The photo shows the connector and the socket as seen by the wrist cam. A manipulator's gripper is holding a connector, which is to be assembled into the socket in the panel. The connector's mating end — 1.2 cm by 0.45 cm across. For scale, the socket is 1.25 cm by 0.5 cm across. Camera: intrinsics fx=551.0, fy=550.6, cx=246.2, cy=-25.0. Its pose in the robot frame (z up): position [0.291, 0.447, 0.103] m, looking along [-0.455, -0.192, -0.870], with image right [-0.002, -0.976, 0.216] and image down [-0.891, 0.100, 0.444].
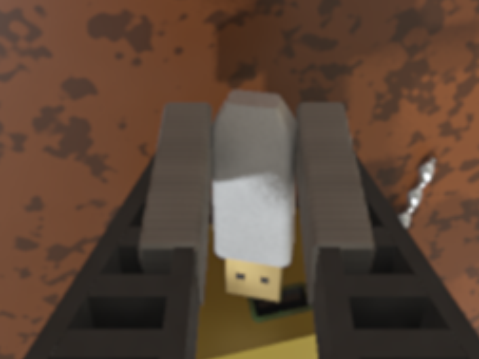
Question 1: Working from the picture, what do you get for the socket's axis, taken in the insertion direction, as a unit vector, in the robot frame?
[-1.00, 0.00, 0.00]

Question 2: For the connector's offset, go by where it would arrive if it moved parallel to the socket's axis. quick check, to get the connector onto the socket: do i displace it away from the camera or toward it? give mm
away from the camera, 1.5 mm

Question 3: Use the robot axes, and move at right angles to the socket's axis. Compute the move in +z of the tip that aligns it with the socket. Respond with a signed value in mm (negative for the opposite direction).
0.2

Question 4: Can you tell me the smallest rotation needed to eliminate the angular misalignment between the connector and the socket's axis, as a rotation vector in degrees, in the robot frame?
[0, -5, 1]

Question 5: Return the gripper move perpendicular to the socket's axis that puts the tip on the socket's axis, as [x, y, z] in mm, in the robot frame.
[0.0, -6.1, 0.2]

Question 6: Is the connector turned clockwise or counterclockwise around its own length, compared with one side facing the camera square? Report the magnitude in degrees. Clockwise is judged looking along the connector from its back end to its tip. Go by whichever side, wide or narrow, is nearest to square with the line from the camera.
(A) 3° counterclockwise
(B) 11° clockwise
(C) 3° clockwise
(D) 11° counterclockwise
B

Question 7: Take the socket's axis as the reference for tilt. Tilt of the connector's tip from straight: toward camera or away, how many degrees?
Toward, 6°

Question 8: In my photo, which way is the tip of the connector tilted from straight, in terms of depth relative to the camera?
Toward the camera

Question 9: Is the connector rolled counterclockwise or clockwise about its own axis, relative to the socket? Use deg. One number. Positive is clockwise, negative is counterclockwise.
24

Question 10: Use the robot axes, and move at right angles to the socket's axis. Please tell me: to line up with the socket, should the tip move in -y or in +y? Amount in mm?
-y, 6.1 mm

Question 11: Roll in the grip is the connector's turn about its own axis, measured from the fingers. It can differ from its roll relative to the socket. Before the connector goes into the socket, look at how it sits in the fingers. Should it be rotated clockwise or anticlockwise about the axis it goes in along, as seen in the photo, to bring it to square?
It should be rotated anticlockwise.

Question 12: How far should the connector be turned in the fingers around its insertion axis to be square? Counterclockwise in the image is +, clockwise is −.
11°

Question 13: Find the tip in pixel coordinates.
(254, 288)

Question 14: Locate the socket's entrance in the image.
(280, 301)

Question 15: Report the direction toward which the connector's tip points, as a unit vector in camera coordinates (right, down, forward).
[0.01, 0.93, 0.37]

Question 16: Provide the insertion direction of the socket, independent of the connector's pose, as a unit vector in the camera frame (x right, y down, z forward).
[0.00, 0.89, 0.45]

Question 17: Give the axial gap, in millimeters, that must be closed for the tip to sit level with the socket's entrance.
6.6 mm

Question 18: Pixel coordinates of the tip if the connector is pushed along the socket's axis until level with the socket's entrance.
(254, 306)
